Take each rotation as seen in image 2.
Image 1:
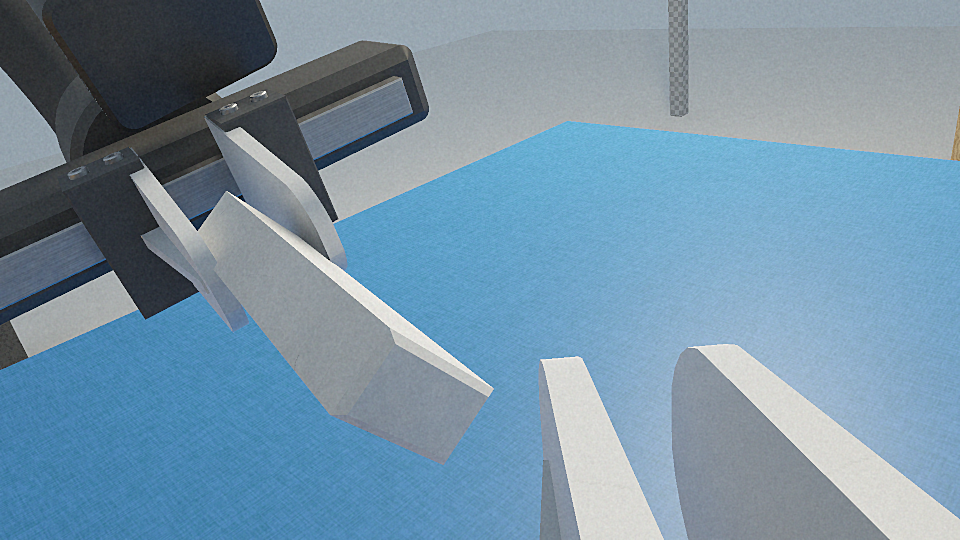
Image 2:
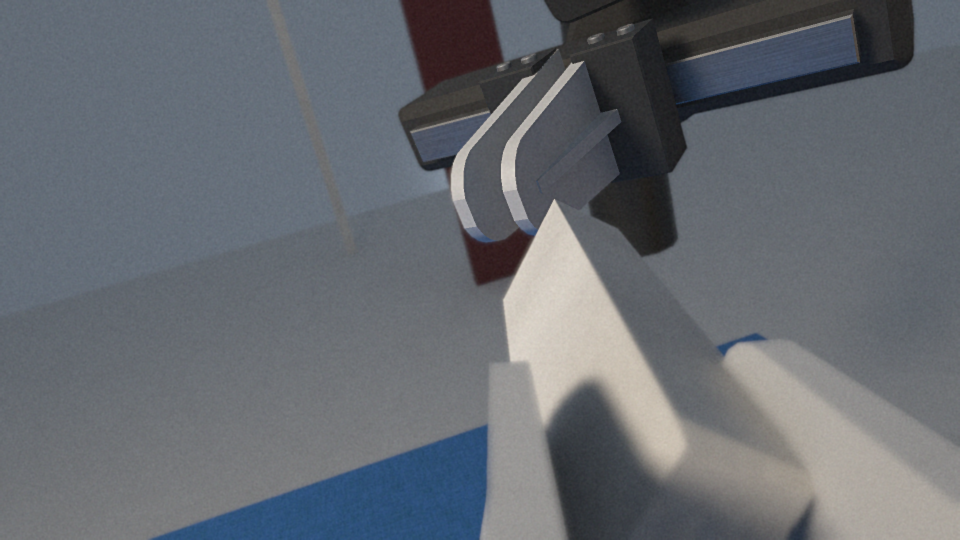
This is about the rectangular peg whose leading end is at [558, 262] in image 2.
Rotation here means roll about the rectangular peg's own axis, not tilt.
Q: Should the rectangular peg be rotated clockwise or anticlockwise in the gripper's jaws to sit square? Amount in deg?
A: 30° anticlockwise

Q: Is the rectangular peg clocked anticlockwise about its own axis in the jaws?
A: no

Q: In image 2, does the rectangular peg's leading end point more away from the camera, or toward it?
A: away
